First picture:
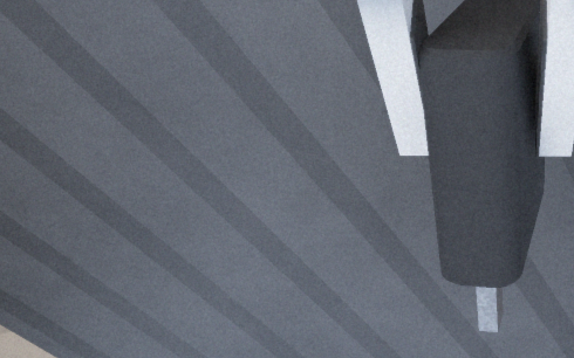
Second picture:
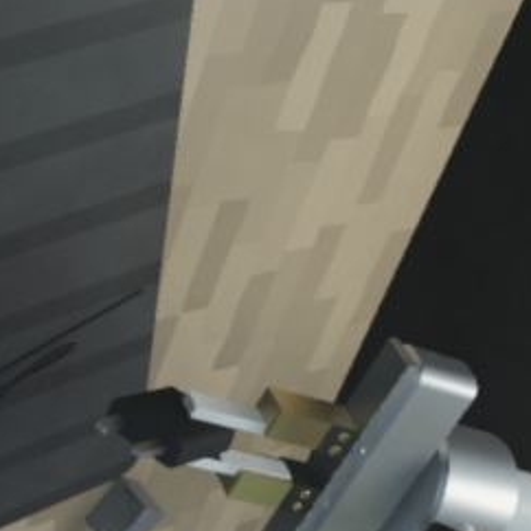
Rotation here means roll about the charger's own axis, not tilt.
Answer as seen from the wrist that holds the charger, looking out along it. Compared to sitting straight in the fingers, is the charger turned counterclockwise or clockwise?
Clockwise

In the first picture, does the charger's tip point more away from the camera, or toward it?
Away

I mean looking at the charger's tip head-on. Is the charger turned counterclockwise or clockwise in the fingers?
Counterclockwise

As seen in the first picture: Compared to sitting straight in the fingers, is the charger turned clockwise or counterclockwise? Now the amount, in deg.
Clockwise, 9.4°
